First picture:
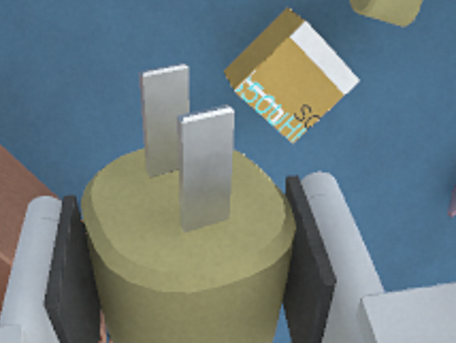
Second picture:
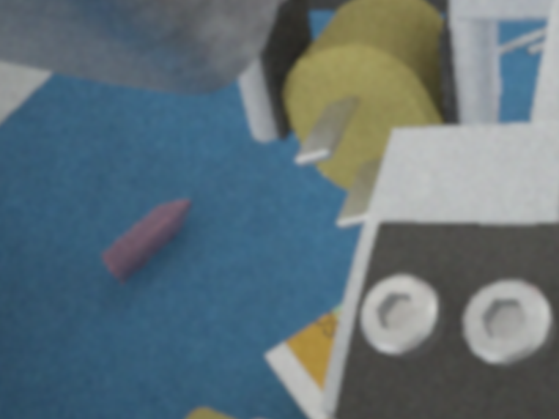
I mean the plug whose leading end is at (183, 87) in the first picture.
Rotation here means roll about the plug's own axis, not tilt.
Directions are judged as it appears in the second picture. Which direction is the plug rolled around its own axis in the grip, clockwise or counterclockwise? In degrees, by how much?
20° counterclockwise
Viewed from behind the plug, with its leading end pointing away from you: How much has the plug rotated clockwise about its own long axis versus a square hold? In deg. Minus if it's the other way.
20
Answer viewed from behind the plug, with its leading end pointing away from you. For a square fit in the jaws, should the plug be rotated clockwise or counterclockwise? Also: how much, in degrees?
20° counterclockwise
